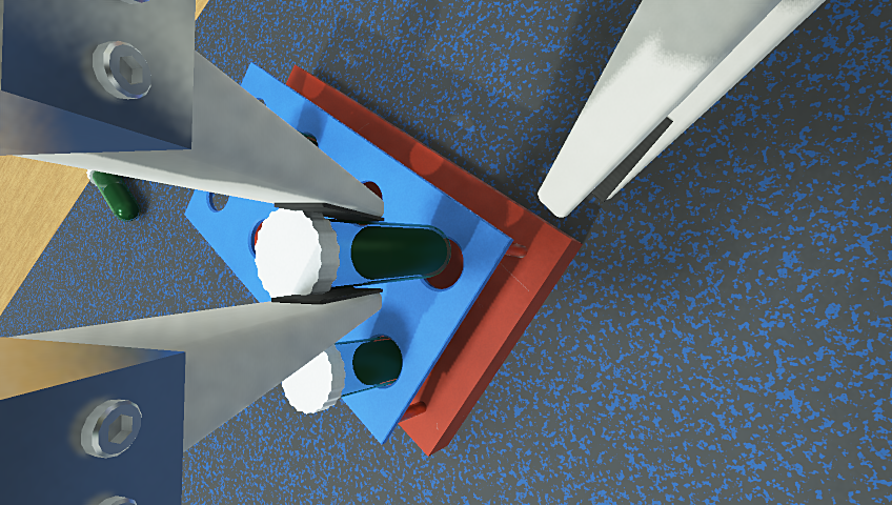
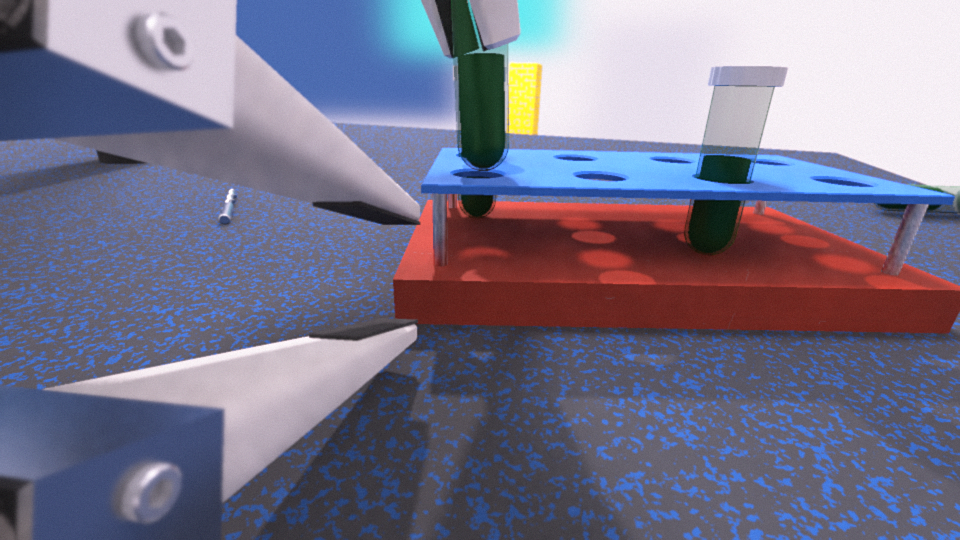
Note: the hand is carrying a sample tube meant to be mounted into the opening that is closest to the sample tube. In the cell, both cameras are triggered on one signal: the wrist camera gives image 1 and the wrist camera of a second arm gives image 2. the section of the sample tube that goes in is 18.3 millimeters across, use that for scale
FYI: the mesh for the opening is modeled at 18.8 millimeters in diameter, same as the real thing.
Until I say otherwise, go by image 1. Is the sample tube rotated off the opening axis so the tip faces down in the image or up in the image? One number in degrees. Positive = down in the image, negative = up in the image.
-6

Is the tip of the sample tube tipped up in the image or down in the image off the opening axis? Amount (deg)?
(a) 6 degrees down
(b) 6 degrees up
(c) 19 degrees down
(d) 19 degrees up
b
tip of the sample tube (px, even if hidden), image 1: (438, 250)
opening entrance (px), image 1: (439, 263)
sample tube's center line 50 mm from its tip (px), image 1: (338, 253)
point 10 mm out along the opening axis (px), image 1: (424, 261)
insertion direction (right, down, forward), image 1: [0.51, 0.08, 0.86]
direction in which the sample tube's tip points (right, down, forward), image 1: [0.51, -0.02, 0.86]
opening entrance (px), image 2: (478, 173)
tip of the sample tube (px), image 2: (484, 170)
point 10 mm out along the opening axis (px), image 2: (478, 144)
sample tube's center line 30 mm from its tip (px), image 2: (481, 79)
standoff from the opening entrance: 2 mm
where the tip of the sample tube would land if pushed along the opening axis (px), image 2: (483, 175)
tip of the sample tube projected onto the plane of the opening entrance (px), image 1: (440, 251)
